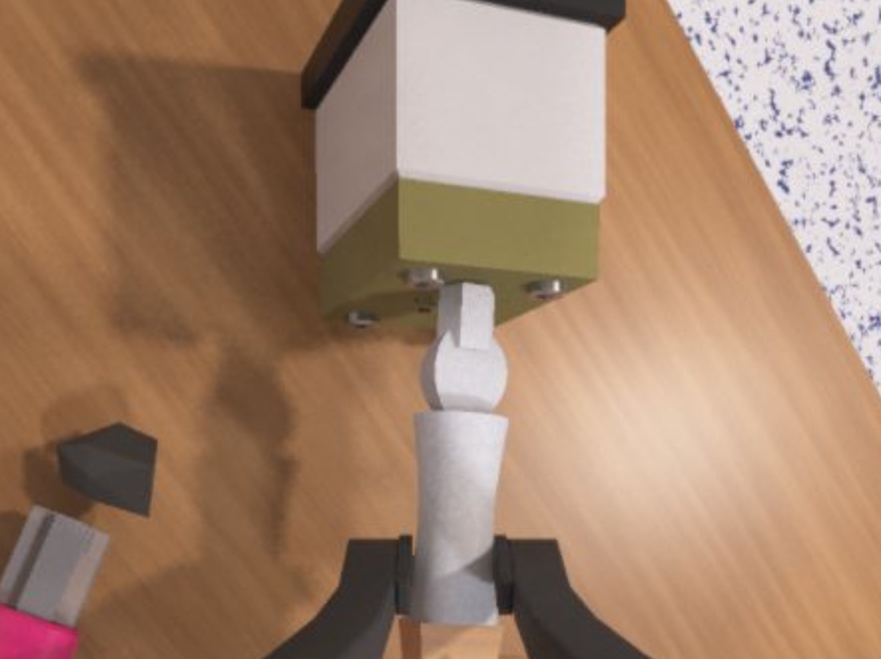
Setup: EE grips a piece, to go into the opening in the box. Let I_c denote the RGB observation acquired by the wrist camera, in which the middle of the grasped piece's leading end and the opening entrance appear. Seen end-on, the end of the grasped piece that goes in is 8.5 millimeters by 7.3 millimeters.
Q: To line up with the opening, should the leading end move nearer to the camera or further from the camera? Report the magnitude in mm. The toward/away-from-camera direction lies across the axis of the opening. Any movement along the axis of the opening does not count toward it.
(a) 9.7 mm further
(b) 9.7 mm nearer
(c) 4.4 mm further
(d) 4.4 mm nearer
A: a

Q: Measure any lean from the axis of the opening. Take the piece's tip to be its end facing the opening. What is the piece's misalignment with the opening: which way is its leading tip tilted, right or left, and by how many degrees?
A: Right, 2.9 degrees

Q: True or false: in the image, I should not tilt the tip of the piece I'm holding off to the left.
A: False
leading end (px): (467, 290)
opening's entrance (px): (439, 300)
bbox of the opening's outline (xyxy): [413, 294, 465, 306]
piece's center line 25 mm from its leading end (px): (458, 464)
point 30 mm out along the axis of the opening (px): (439, 497)
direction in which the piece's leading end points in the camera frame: [0.05, -1.00, -0.01]
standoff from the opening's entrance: 0.7 mm
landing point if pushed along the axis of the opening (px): (467, 284)
